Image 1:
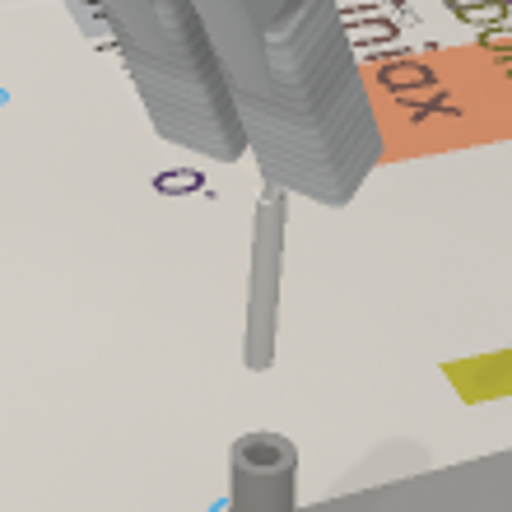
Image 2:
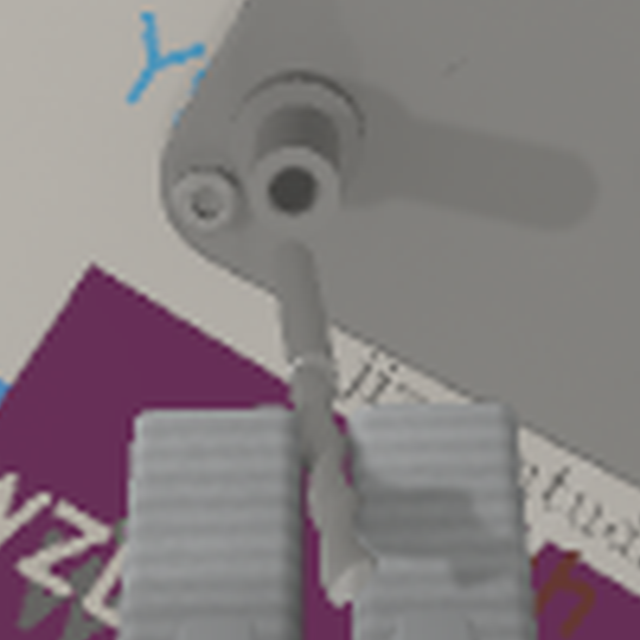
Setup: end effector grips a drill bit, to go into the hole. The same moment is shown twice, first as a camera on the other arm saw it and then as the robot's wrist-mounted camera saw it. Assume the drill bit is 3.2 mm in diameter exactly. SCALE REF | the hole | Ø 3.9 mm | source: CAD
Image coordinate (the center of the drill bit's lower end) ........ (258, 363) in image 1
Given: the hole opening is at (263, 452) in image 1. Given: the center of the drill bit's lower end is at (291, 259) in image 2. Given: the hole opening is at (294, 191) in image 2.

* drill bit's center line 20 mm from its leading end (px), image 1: (269, 219)
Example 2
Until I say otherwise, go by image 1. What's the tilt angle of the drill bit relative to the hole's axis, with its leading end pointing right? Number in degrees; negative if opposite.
-3
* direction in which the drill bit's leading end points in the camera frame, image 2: [-0.10, -0.28, 0.95]
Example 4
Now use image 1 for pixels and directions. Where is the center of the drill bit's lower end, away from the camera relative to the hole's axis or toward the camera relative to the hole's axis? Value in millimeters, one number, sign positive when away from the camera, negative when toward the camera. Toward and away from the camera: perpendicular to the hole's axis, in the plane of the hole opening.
-1
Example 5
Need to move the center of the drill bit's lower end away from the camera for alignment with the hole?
yes
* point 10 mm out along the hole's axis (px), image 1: (264, 381)
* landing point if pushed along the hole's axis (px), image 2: (295, 207)
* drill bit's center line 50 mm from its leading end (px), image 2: (348, 566)
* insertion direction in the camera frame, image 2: [-0.02, -0.26, 0.97]
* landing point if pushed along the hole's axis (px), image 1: (256, 459)
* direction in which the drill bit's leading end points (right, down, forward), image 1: [-0.07, 0.79, 0.61]
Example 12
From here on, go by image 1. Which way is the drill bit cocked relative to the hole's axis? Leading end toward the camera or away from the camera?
away
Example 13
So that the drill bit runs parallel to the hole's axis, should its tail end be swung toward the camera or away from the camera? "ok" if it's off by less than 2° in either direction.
away
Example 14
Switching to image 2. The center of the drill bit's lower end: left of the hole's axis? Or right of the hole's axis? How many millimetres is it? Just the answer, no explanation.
0 mm
